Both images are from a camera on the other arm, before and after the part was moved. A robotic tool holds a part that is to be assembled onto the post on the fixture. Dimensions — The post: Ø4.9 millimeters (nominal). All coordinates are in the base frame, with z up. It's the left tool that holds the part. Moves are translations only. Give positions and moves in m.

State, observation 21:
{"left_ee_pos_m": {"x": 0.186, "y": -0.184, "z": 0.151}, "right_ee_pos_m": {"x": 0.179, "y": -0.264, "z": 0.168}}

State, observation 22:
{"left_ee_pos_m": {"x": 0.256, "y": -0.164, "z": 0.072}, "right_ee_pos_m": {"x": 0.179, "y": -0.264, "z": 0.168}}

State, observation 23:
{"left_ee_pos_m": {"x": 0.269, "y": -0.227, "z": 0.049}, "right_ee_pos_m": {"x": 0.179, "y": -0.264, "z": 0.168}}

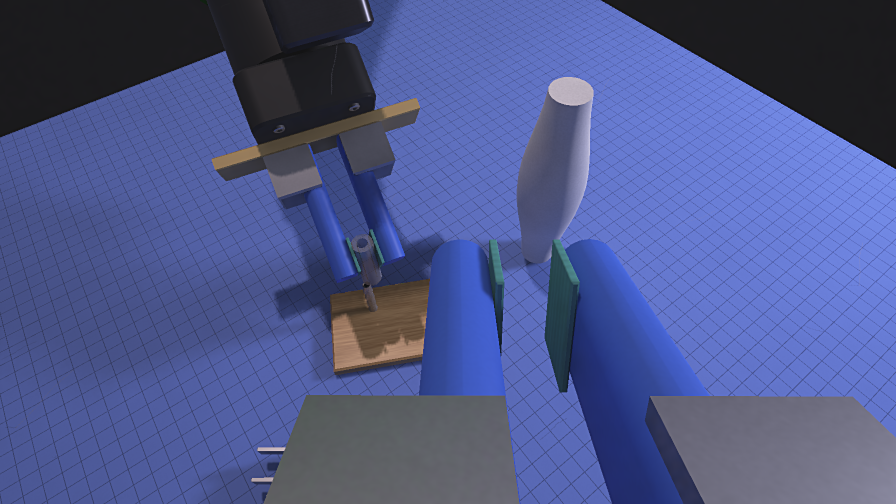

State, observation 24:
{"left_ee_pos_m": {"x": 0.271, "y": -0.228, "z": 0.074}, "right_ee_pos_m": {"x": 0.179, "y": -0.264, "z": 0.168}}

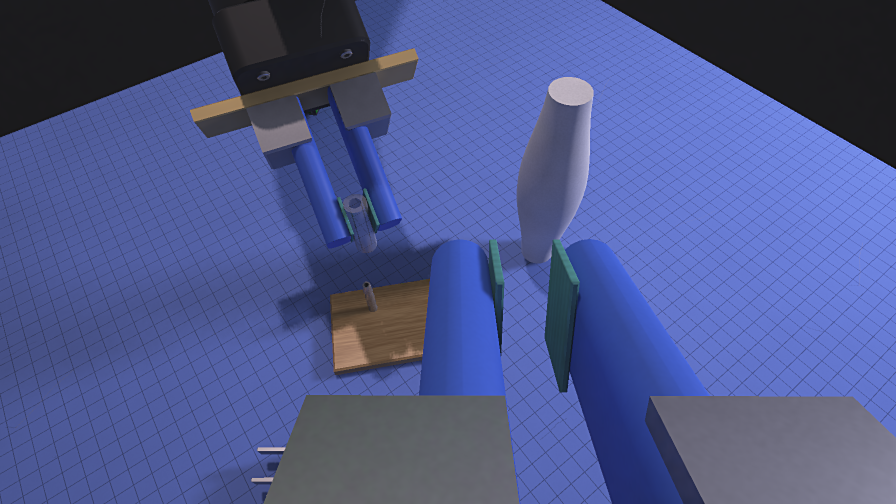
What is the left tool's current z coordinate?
0.074 m
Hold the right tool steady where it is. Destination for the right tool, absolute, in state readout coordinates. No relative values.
{"x": 0.179, "y": -0.264, "z": 0.168}
